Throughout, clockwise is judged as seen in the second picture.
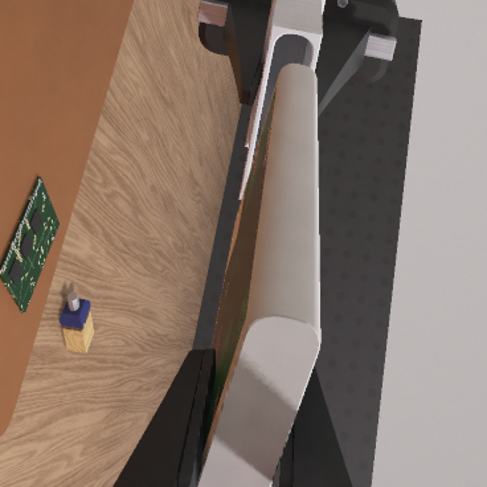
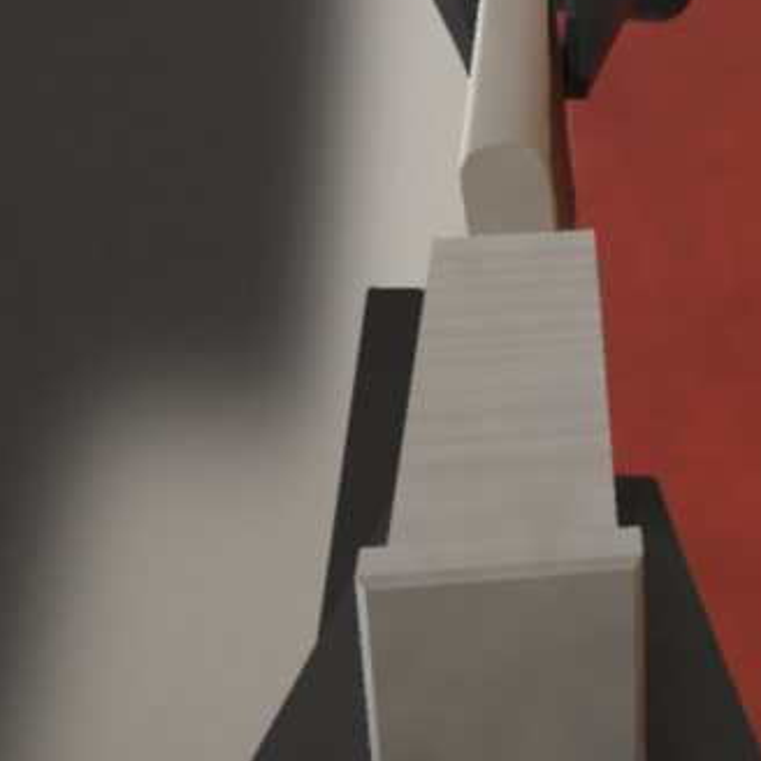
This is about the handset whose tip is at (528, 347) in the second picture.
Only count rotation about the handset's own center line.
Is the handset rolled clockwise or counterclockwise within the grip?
Counterclockwise
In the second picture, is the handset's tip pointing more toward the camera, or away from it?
Toward
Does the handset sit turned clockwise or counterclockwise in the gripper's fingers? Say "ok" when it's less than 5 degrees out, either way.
Counterclockwise
